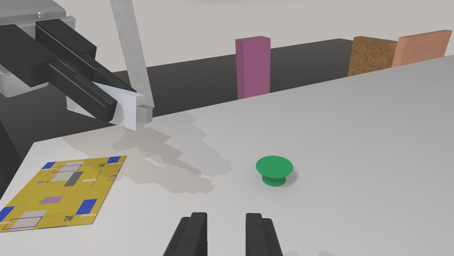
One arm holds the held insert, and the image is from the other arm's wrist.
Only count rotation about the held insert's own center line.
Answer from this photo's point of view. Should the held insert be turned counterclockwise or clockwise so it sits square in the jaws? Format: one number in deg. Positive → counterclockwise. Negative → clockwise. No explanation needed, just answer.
12
